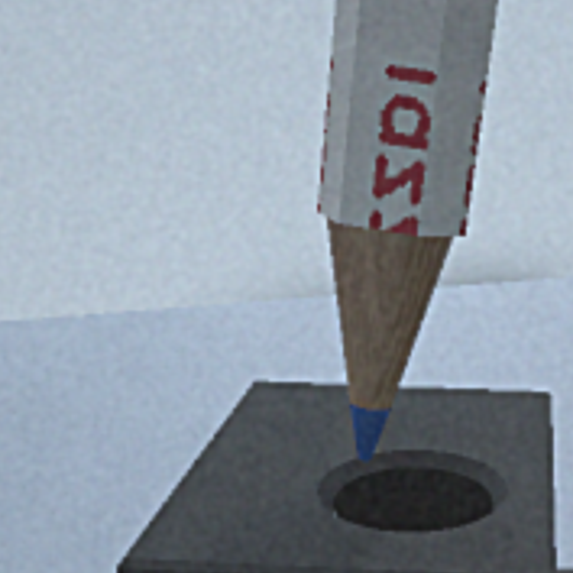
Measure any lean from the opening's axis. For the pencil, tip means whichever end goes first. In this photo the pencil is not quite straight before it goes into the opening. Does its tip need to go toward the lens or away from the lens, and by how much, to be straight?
Away from the lens, 4.9°

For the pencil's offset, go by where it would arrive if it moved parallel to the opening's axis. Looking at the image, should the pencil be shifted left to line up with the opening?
No

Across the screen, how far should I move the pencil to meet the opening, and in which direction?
3.6 mm to the right

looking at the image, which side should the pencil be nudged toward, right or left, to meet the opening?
right

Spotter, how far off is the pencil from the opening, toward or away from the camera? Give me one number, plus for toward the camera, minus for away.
-4.0 mm

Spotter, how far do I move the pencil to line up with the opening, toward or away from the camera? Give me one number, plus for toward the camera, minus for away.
+4.0 mm

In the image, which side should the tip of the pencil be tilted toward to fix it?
Right
